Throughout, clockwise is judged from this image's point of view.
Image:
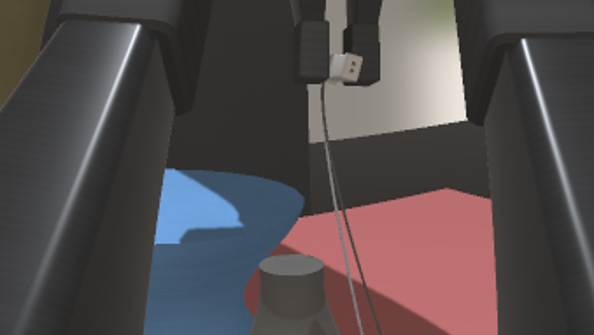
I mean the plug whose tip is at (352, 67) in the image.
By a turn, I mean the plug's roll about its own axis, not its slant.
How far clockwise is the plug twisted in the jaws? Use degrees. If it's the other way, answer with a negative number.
13
